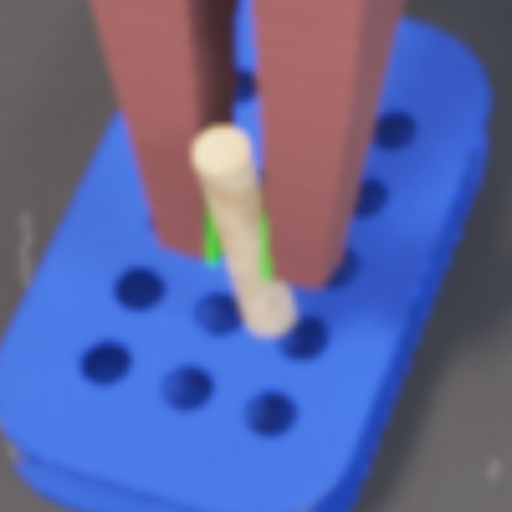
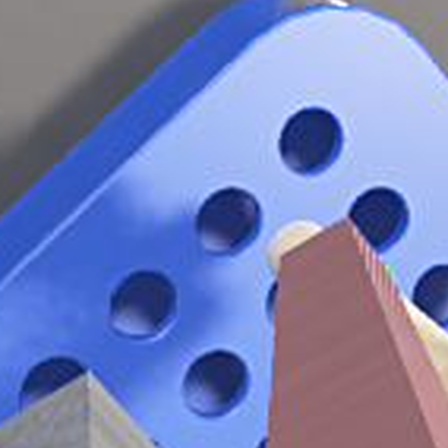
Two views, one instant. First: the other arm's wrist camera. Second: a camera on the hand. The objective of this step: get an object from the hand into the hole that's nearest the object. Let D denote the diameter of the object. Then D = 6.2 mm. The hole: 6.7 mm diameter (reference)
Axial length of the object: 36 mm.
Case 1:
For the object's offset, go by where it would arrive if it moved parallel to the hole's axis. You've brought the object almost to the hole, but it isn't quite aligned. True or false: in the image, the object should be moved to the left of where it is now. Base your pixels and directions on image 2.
True
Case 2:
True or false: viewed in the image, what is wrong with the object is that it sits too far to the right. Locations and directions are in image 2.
True
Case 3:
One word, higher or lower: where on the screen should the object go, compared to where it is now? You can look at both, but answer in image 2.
higher
